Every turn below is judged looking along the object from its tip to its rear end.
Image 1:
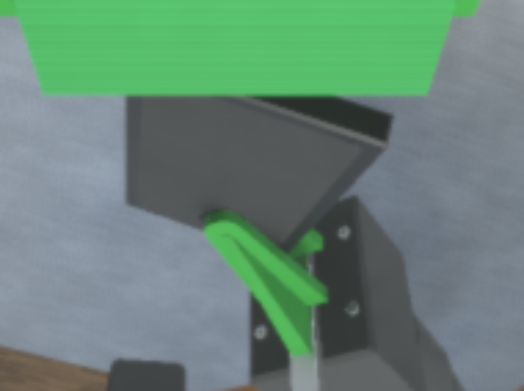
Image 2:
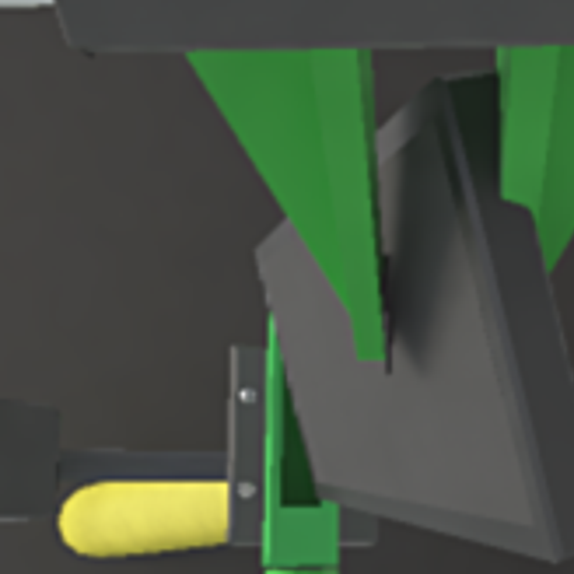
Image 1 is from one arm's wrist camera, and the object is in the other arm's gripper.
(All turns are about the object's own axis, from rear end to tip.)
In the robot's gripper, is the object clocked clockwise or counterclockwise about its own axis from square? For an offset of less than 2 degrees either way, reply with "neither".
Clockwise
